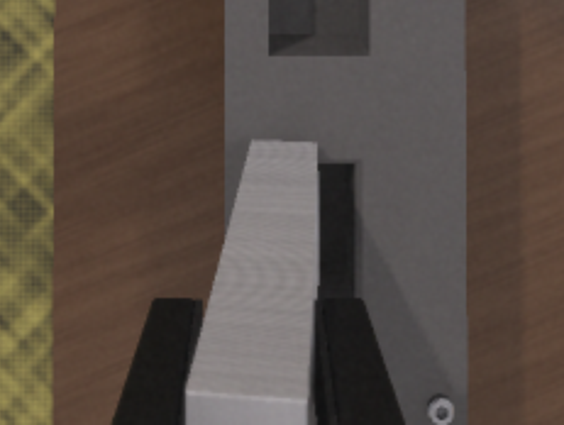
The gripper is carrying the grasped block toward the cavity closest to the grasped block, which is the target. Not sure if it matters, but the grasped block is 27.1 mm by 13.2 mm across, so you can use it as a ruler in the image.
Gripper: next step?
Swing the grasped block's rear end 6° right, pivoting on its leading end. Move the grasped block 6.2 mm right and 6.9 mm to the far side. Then push it straight in.

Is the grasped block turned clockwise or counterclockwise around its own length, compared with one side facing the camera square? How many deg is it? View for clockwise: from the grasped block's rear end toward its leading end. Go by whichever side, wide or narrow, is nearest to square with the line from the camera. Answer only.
7° counterclockwise
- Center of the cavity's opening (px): (319, 237)
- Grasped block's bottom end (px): (284, 209)
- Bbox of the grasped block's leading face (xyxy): [251, 139, 318, 279]

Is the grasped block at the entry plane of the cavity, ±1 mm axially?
Yes
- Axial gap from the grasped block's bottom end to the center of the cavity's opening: 0.9 mm
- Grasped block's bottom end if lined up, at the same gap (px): (319, 240)
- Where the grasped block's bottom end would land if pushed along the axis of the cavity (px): (284, 206)
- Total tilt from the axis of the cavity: 6°
